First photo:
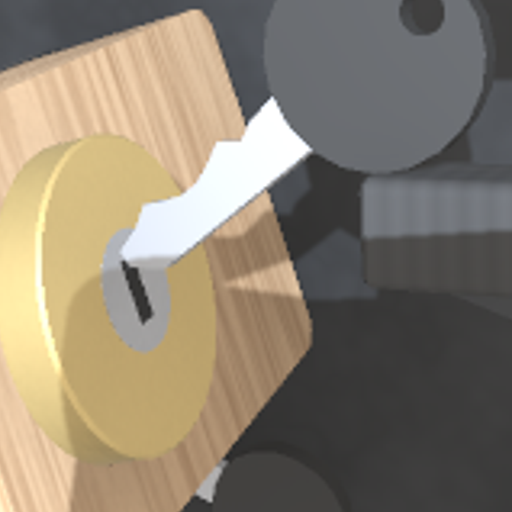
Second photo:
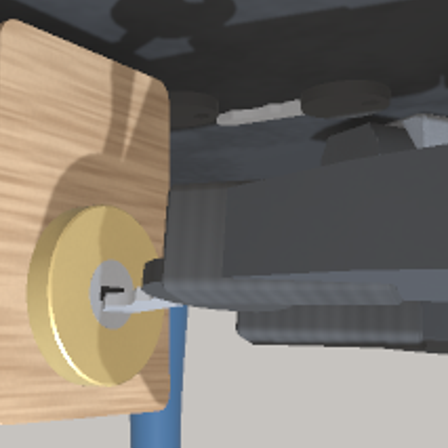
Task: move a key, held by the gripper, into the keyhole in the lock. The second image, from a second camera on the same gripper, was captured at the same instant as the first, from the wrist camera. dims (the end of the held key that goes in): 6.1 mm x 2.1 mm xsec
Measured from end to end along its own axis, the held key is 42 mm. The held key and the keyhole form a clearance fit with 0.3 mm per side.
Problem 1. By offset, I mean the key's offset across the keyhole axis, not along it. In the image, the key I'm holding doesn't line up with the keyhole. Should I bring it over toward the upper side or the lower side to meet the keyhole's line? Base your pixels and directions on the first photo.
lower
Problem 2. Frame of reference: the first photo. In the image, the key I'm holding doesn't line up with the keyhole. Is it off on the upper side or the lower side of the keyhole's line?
upper
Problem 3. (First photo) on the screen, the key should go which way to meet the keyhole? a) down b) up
a
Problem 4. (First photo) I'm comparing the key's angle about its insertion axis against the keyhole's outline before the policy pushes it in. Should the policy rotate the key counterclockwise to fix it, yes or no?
Yes.
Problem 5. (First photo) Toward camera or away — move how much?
3.0 mm away from the camera.
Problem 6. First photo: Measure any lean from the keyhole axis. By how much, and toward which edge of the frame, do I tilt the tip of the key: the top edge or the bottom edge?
22° toward the top edge
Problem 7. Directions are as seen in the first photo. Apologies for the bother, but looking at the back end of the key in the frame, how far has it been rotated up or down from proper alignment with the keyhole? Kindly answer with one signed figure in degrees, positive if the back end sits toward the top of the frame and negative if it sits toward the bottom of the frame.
+22°
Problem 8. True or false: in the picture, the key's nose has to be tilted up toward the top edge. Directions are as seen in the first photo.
True
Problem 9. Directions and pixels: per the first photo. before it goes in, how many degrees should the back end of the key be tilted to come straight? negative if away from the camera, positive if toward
-4°
